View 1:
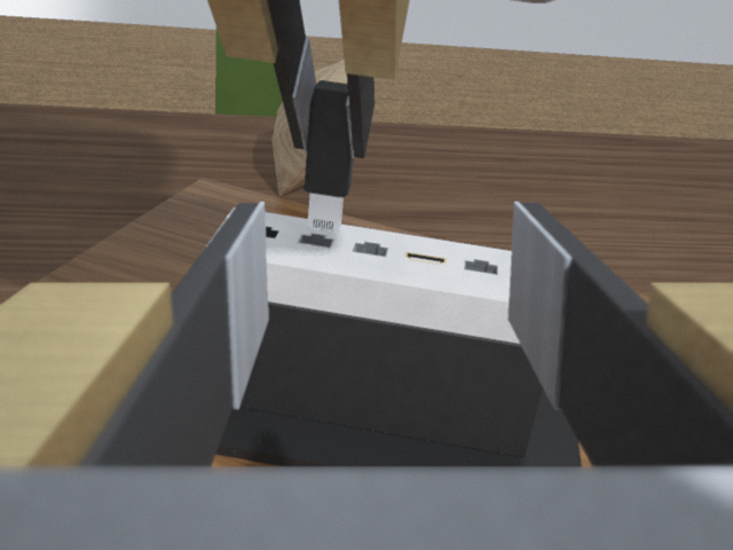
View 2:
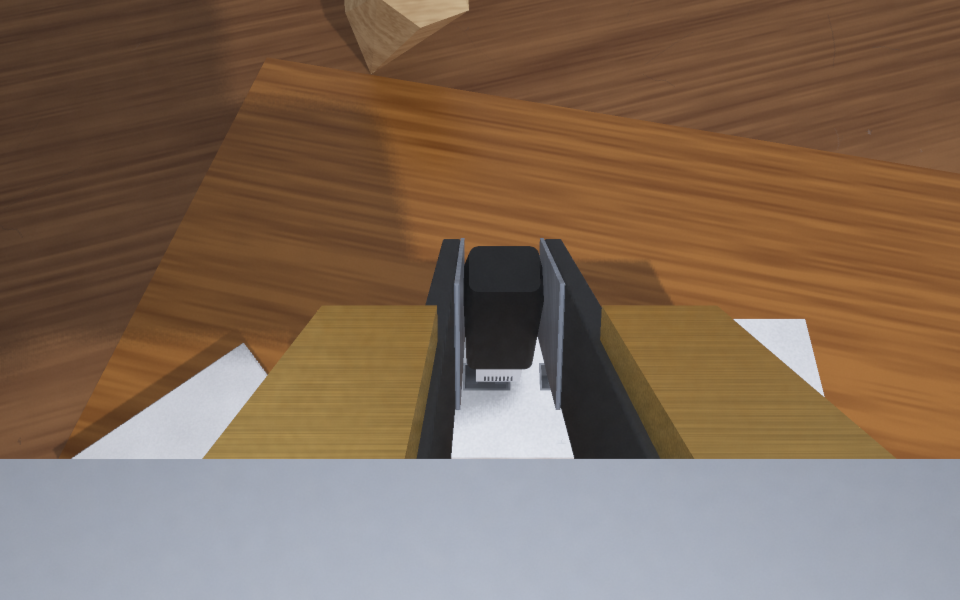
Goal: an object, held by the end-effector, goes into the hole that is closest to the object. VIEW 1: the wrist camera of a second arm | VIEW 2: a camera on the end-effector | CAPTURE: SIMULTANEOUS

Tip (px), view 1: (324, 226)
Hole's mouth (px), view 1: (315, 241)
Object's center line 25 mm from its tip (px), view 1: (329, 163)
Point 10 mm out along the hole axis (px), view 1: (317, 217)
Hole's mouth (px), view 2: (486, 376)
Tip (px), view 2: (497, 370)
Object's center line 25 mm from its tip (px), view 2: (500, 330)
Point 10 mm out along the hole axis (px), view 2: (487, 362)
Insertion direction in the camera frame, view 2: [0.00, 0.46, 0.89]
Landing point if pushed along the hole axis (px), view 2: (497, 379)
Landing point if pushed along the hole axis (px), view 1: (322, 243)
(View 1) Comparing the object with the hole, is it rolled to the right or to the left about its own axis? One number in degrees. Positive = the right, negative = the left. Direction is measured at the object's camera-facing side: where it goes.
0
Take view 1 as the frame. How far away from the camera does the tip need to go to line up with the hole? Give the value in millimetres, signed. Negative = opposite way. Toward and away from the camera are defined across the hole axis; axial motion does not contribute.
1.4
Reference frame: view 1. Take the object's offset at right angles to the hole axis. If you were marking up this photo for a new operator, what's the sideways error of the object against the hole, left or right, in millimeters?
Right, 2.7 mm
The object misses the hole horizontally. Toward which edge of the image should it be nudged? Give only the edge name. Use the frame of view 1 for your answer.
left
